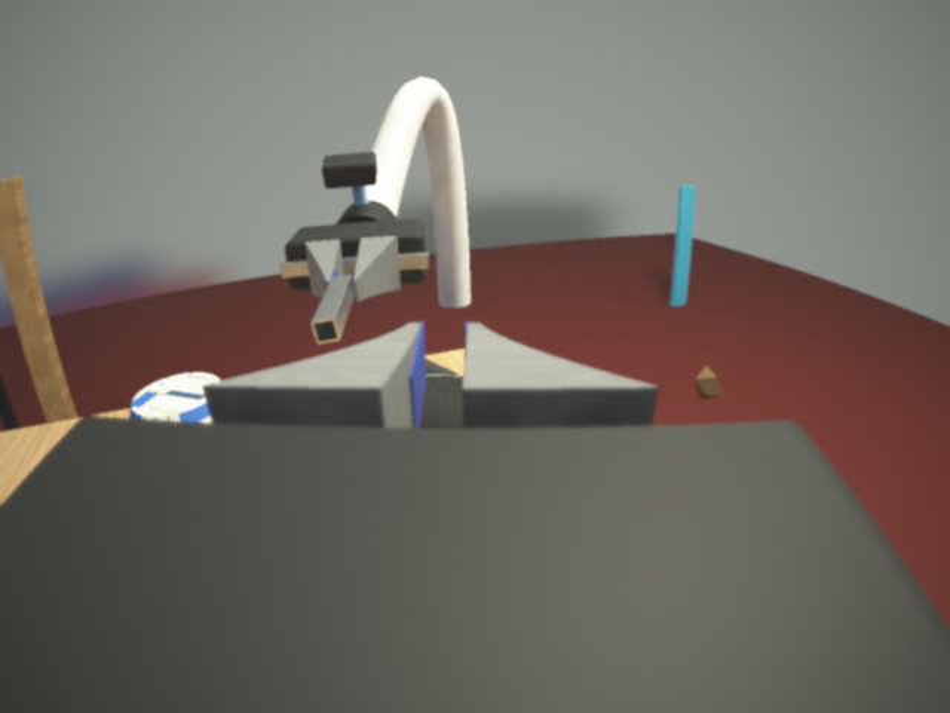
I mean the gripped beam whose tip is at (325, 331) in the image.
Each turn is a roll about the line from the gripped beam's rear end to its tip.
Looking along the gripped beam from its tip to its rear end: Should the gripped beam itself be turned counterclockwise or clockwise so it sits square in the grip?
Clockwise
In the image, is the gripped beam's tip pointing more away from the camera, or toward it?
Toward
